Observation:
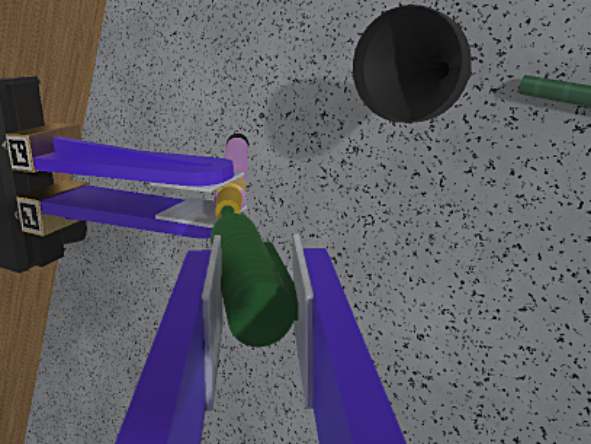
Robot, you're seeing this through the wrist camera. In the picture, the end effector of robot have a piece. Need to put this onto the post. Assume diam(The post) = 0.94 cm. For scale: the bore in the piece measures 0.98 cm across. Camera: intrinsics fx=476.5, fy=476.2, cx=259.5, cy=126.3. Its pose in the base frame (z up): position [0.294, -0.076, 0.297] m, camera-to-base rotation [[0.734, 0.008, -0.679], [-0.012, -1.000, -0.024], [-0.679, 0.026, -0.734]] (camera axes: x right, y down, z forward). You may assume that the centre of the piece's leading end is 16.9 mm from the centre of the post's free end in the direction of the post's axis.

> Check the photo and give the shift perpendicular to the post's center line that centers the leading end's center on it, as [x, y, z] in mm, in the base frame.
[-2.6, -2.5, 1.8]
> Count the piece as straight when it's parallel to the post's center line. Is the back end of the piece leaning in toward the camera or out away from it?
toward
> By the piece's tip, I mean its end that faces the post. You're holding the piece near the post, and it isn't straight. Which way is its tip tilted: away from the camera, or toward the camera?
away
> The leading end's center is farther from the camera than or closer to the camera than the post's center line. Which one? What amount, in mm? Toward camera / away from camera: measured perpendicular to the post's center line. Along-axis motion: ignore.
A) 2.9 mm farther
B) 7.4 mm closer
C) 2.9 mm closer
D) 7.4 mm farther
C
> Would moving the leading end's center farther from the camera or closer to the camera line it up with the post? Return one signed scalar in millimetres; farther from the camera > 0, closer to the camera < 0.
2.9
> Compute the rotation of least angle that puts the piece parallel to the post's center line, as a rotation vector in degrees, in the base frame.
[1, -10, -3]
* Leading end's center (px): [233, 235]
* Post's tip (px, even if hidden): [226, 221]
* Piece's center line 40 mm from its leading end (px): [258, 307]
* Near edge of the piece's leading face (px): [236, 213]
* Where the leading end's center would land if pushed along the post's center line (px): [235, 213]
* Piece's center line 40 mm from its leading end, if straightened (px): [225, 318]
